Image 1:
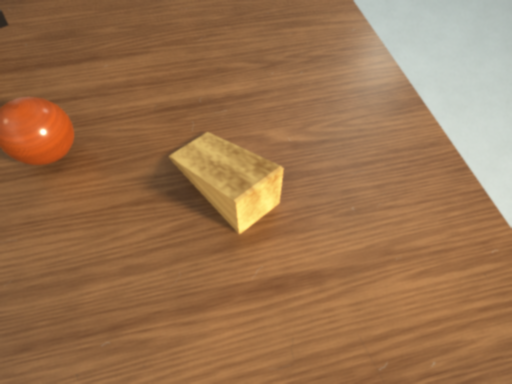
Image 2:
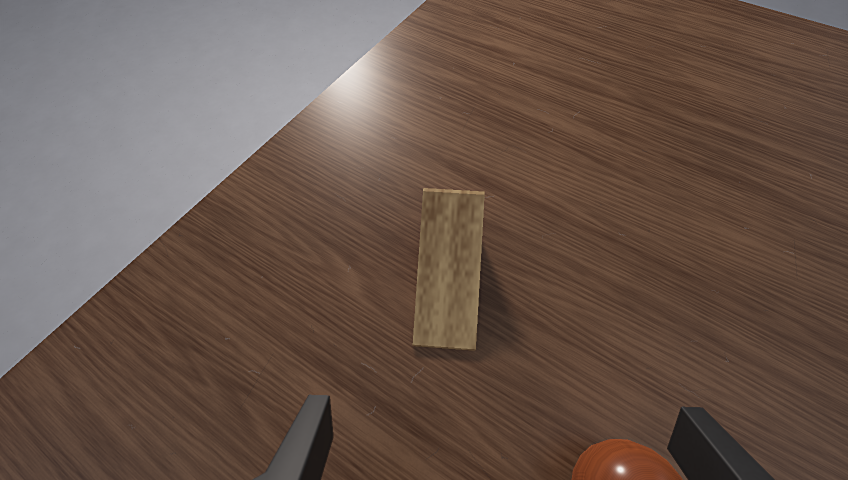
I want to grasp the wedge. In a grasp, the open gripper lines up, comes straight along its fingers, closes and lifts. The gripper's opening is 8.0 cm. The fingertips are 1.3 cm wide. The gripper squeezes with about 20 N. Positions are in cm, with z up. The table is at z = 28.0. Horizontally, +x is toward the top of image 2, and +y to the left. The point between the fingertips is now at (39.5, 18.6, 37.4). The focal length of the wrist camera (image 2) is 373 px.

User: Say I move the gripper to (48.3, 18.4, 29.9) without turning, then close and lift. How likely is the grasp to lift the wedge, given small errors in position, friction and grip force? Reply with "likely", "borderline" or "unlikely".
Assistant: likely

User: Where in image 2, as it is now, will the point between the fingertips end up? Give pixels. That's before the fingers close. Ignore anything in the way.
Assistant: (463, 246)

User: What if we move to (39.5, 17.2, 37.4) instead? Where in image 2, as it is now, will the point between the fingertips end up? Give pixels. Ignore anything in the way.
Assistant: (562, 422)

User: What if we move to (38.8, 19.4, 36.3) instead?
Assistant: (466, 454)
